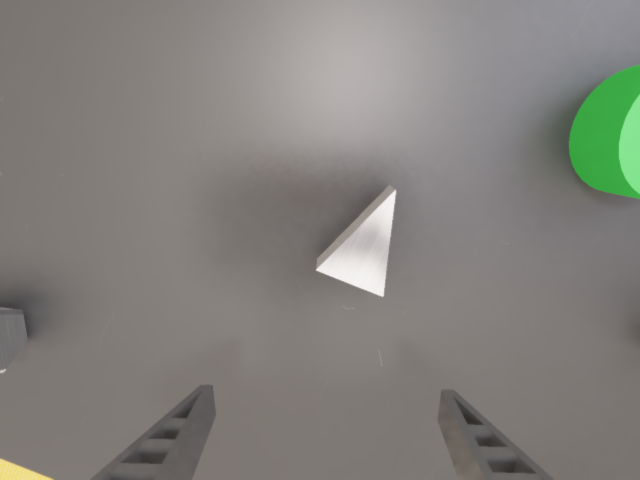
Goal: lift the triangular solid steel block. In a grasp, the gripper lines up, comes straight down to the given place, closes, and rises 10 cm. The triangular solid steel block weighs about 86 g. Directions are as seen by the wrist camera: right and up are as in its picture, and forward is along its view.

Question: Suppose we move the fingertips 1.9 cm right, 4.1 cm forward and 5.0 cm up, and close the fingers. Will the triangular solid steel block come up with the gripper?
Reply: Yes
